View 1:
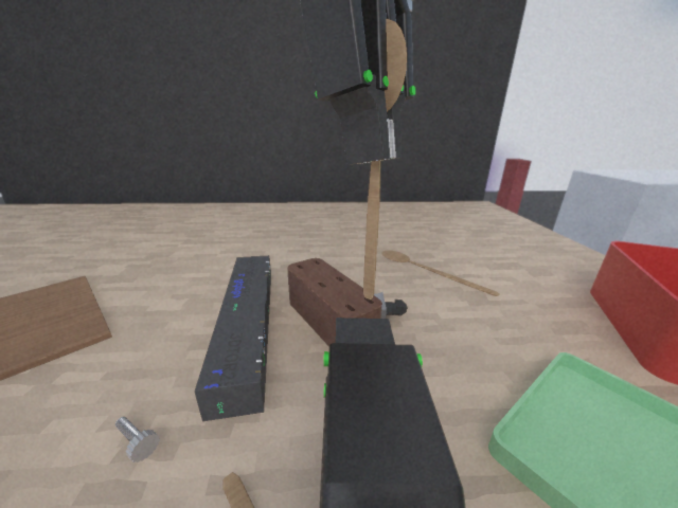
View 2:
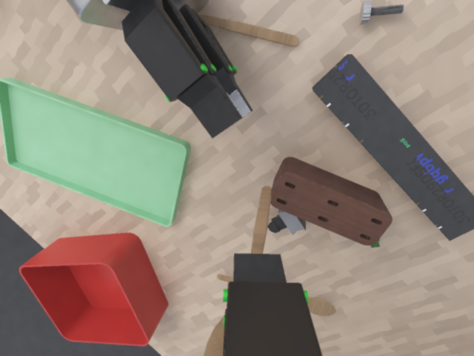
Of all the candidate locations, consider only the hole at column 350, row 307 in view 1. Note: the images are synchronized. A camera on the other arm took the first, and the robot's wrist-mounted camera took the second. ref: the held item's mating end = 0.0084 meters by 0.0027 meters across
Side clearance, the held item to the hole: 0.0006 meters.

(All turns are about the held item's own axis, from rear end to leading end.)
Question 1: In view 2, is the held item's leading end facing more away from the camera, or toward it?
Away

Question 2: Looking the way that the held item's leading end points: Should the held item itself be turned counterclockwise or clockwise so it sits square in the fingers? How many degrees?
0 degrees
